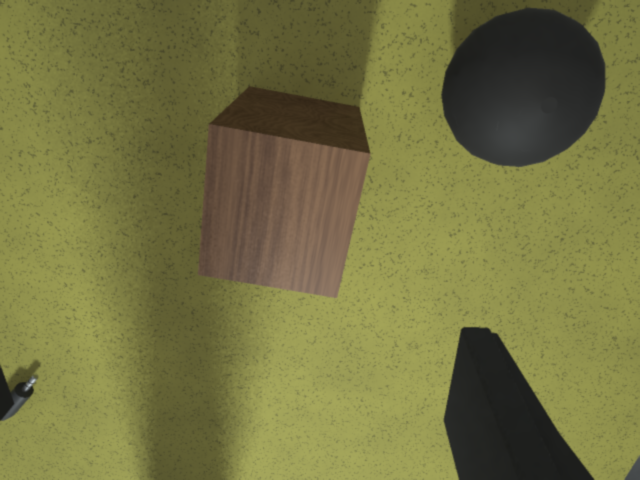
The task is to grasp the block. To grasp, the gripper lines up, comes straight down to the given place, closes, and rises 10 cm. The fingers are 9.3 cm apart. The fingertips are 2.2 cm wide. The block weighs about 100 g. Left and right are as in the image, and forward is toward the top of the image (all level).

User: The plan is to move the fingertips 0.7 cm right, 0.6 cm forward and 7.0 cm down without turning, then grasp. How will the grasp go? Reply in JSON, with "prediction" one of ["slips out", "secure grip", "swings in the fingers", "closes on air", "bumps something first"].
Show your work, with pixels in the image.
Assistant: Open fingertips: [148, 203] and [427, 212]
Their height above the table: 6.1 cm
Way in: clear.
The fingers overlap it by 1.0 cm from their tips.
Width at the pads: 5.0 cm
Once gripped, the pads press on it about 5° from head-on.
Weight: about 100 g
Center of mass: [288, 180], 0.1 cm horizontally from the middle of where it's gripped
The pads can hold that.
Answer: {"prediction": "secure grip"}

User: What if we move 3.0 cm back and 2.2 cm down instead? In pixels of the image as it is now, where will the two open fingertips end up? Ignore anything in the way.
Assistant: [84, 389] and [419, 402]
